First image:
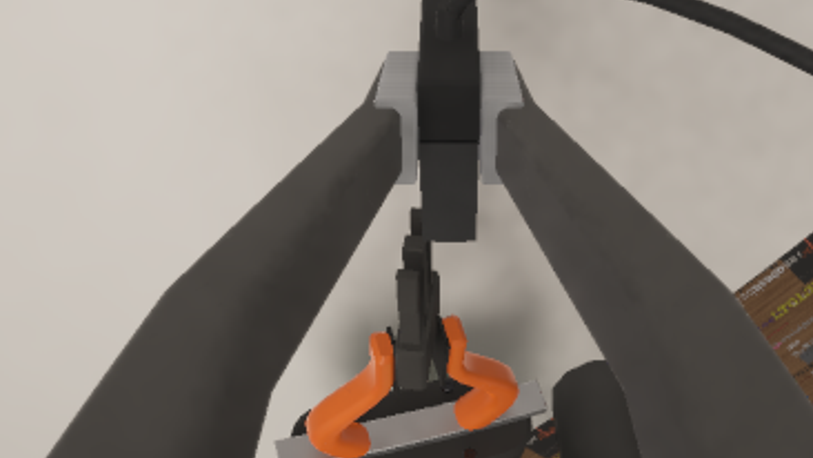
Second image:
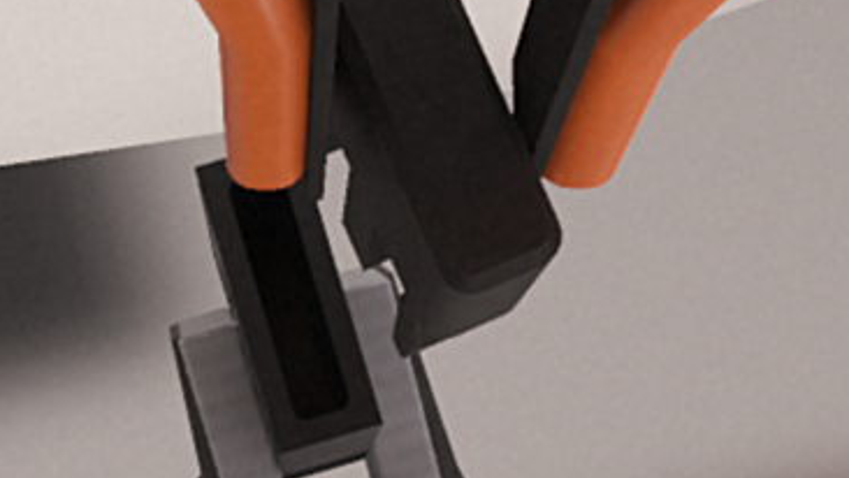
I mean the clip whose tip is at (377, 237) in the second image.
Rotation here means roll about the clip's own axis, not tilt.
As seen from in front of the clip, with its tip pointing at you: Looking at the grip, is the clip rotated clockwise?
yes

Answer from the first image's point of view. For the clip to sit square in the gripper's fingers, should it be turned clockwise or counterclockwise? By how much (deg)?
counterclockwise, 24°

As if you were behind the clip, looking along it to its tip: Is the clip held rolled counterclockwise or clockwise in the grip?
counterclockwise

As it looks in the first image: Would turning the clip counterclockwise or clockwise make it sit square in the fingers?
counterclockwise

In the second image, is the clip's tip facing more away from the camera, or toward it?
away
